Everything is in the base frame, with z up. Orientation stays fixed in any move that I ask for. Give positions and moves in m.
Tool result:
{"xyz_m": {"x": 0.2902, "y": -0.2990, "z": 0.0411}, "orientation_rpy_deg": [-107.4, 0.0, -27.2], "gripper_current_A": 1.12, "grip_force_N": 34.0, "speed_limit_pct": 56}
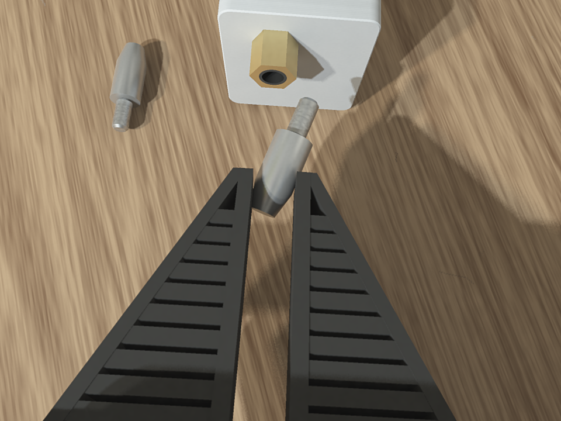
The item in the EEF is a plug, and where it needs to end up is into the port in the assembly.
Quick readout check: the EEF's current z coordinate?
0.0411 m

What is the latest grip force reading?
34.0 N
